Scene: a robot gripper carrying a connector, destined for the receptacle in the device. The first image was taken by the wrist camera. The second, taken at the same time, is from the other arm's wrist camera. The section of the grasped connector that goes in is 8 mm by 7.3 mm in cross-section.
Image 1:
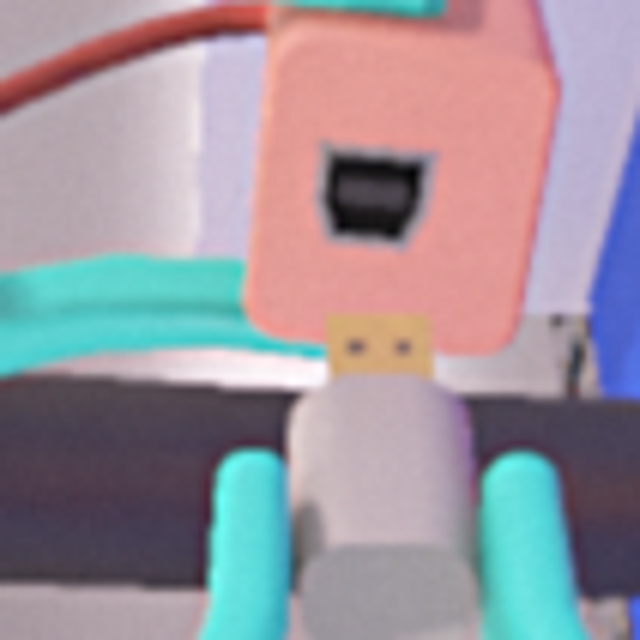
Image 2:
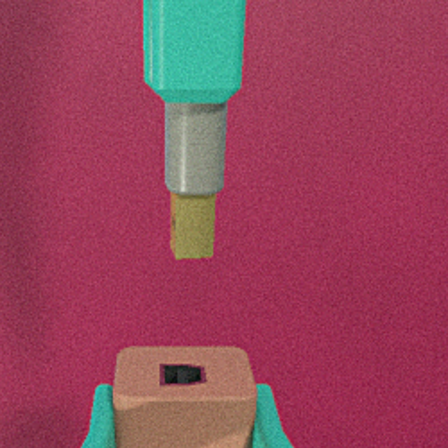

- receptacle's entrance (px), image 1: (372,197)
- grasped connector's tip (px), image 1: (376,353)
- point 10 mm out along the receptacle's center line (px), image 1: (374,247)
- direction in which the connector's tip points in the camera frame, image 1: [0.02, -0.56, 0.83]
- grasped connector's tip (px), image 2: (191,253)
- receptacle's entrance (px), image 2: (182,374)
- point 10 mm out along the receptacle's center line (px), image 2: (183,331)
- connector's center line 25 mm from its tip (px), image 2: (195,107)
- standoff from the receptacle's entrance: 26 mm
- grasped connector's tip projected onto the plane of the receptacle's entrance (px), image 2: (188,374)
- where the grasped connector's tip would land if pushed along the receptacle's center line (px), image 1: (370,211)
